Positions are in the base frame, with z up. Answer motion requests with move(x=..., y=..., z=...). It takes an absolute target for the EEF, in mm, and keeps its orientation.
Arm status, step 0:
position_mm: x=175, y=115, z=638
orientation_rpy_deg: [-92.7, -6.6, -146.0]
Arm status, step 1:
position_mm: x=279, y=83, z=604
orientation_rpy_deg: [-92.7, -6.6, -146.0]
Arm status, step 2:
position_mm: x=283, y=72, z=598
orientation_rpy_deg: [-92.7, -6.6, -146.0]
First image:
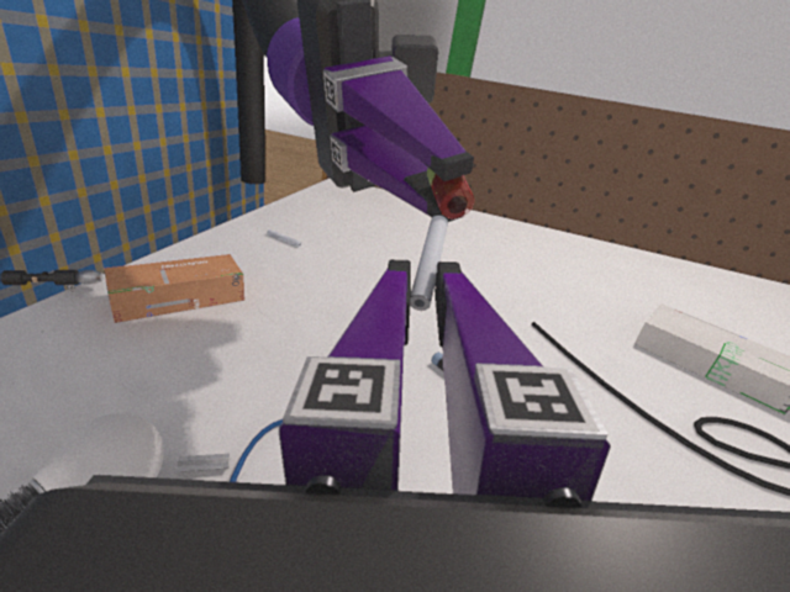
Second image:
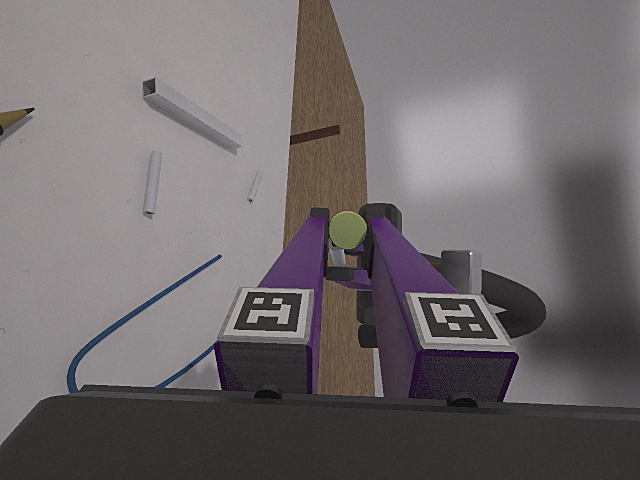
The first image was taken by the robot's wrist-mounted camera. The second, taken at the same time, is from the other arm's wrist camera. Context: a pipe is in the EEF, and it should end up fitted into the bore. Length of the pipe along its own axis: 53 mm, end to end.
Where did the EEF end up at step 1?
x=279, y=83, z=604

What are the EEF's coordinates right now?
x=283, y=72, z=598
